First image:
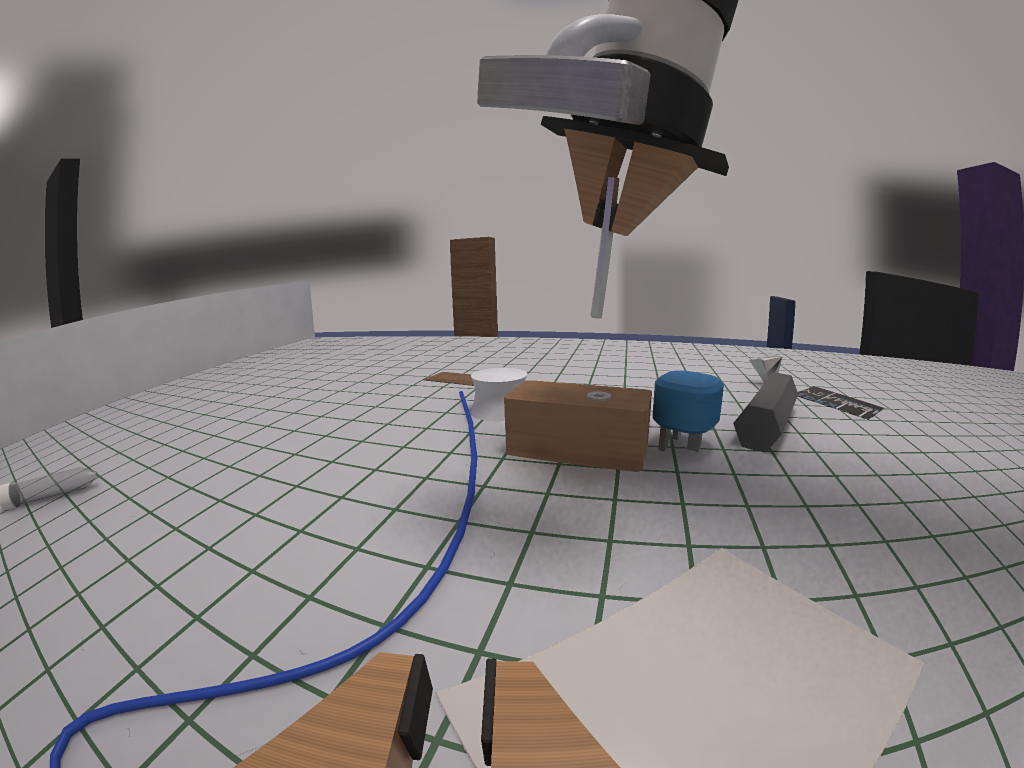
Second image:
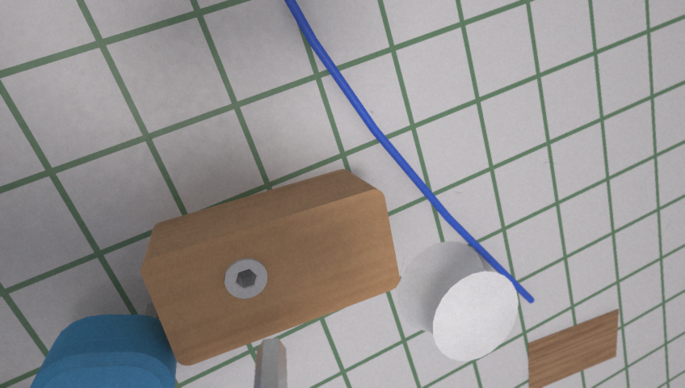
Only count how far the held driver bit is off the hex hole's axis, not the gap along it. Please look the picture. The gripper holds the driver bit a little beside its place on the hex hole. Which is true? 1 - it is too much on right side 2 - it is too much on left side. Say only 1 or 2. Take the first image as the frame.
2
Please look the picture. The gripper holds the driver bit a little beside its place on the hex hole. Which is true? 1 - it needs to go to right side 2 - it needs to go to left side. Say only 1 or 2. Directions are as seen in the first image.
1
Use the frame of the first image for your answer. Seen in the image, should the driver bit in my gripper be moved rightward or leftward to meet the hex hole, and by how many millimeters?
Rightward, 2.5 mm
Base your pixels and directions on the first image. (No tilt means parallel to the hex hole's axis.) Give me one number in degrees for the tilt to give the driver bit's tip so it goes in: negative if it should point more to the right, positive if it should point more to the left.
-8°
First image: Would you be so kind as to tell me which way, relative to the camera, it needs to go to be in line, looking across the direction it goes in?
Away from the camera
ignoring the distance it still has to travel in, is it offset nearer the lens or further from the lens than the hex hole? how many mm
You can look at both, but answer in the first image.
nearer the lens, 2.4 mm
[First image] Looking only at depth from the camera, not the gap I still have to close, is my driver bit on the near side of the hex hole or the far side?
It's on the near side.
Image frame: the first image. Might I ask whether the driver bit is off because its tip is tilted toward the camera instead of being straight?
No
